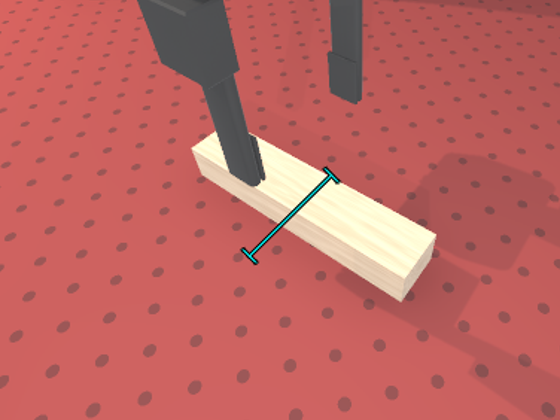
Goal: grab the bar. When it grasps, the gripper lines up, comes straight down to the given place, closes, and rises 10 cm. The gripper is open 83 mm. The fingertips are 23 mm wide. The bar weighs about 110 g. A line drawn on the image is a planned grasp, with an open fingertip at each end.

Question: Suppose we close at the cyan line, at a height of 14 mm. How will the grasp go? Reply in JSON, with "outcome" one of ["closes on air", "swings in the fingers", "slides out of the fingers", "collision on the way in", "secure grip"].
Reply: {"outcome": "secure grip"}
